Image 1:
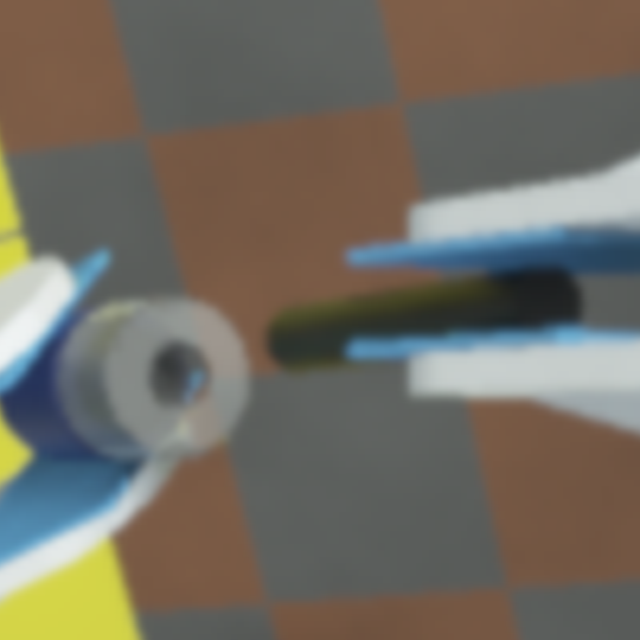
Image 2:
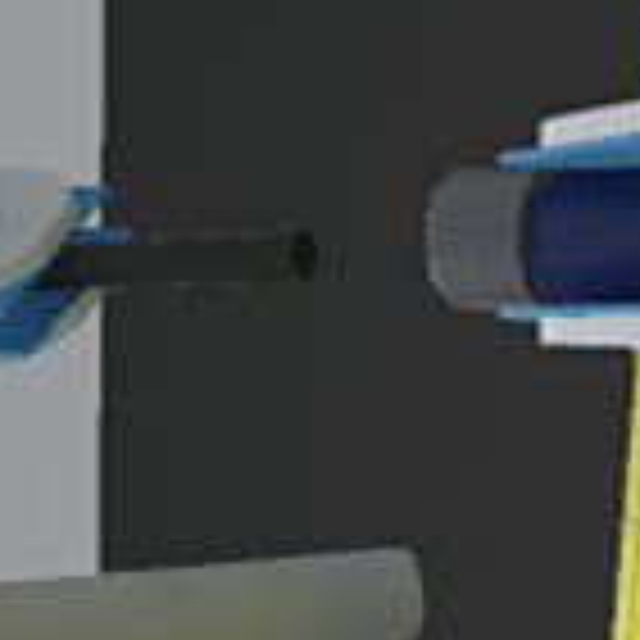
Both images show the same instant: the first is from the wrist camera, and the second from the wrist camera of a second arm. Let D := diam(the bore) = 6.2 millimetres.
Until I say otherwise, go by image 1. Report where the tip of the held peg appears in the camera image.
(295, 339)
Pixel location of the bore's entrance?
(181, 377)
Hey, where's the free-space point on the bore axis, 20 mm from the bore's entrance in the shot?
(292, 368)
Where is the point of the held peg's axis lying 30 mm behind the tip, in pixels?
(485, 312)
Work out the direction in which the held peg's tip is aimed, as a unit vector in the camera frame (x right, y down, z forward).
[-0.47, 0.02, 0.88]
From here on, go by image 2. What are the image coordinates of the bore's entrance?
(458, 238)
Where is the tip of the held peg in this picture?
(303, 254)
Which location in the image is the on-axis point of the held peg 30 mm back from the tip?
(84, 264)
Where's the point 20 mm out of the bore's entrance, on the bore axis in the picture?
(297, 239)
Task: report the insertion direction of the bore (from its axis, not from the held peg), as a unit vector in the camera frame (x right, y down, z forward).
[0.88, 0.03, -0.47]
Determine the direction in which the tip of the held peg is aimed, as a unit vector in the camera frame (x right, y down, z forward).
[0.89, -0.02, -0.46]
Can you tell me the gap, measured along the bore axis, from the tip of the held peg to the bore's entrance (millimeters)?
20.2 mm
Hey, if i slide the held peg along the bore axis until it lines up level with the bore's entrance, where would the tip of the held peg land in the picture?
(465, 255)
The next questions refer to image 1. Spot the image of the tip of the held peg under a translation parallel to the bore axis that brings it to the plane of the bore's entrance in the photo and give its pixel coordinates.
(182, 350)
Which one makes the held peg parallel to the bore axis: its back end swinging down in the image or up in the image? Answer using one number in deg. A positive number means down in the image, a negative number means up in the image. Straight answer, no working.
1
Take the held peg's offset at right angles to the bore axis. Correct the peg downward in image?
Yes
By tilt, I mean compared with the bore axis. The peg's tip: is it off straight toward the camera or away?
Away, by 2°.
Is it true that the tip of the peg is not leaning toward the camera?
Yes
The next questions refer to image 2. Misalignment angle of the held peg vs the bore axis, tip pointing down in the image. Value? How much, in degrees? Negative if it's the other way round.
-2
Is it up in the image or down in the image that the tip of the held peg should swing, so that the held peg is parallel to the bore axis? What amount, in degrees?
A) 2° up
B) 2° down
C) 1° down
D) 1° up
B
